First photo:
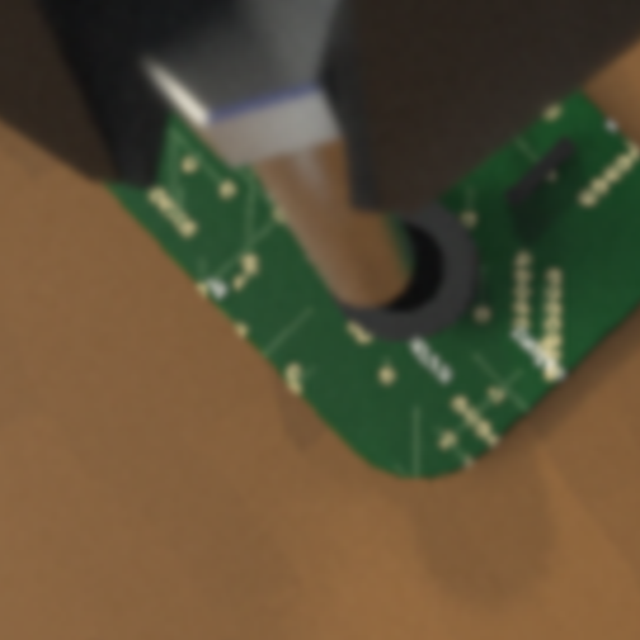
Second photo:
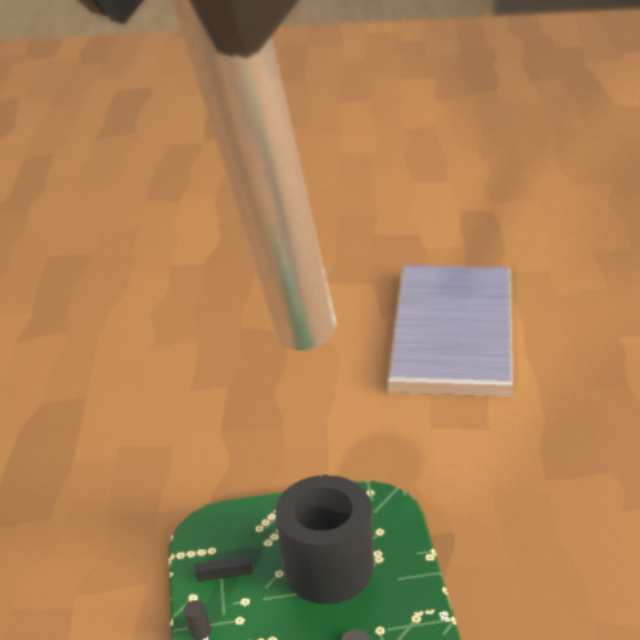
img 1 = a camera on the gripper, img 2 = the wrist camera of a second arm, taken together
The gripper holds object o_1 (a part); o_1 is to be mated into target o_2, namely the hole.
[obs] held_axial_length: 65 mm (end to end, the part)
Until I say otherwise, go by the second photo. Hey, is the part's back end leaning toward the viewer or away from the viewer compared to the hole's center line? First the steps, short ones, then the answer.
If it were straight, the part would be seen about 55° from end-on
It's seen about 45° from end-on
Its back end leans 55 - 45 = 10° toward the viewer, so its tip points away from the viewer
So: Toward

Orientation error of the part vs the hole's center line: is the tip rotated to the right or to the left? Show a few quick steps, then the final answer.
Tip at (306, 329)
30 mm back along its center line: (256, 145)
If it were straight, that would be at (286, 115)
The difference has a component of 31.4 px to the left
At about 8.68 px/mm, that's 31.4 / 8.68 = 3.6 mm
Its back end leans asin(3.6 / 30) = 7° that way, so its tip points to the right
So: Right

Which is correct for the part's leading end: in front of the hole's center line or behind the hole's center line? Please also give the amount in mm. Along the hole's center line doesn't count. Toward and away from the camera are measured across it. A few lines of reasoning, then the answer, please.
Tip at (306, 329), hole at (323, 508)
Gap along the axis ≈ 36.9 mm
Pushed straight in, it lands at (323, 508)
Its miss has a component of 0.3 px away from the viewer
Scale that way ≈ 4.17 px/mm
Offset = 0.3 / 4.17 = 0.1 mm
So: Behind, 0.1 mm
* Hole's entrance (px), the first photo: (400, 267)
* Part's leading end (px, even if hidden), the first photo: (367, 262)
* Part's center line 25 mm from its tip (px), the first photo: (329, 188)
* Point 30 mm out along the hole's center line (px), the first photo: (374, 263)
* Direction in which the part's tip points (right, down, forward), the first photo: [0.08, 0.22, 0.97]
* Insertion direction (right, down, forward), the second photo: [0.05, 0.67, 0.74]
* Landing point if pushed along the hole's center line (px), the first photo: (400, 267)
